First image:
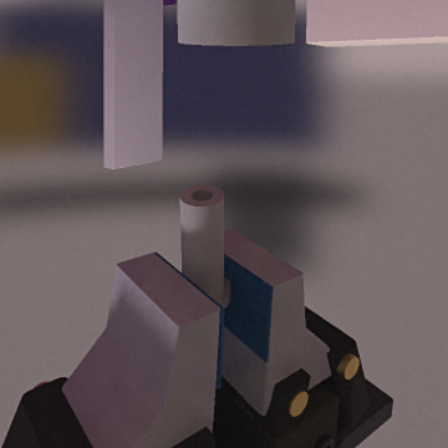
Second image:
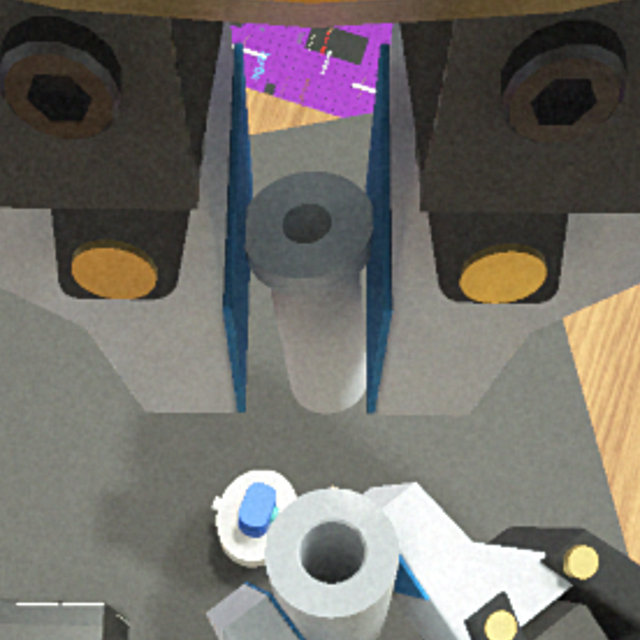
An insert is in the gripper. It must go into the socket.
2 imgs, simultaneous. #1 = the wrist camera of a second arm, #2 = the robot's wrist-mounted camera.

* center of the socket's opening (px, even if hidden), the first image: [236, 41]
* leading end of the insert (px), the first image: [202, 195]
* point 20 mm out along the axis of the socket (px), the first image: [236, 172]
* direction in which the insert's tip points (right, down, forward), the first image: [0.01, -0.95, -0.30]
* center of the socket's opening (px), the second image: [331, 551]
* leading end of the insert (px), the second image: [328, 380]
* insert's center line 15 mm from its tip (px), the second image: [314, 276]
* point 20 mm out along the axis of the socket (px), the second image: [329, 495]
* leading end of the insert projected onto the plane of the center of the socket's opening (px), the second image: [331, 480]
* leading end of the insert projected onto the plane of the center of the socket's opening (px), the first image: [199, 39]
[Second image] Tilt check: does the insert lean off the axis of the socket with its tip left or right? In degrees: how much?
right, 4°
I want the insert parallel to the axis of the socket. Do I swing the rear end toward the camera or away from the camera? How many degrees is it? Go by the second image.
toward, 6°
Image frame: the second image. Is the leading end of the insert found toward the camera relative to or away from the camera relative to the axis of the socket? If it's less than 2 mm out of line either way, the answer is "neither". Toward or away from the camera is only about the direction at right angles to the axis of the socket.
away
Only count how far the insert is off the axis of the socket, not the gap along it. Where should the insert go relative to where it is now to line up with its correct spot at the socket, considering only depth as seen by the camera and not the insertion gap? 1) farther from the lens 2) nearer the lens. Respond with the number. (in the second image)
2
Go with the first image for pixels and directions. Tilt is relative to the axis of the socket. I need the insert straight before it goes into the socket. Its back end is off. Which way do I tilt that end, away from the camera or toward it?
Toward the camera.
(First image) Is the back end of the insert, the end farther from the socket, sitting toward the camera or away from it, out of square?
Away from it
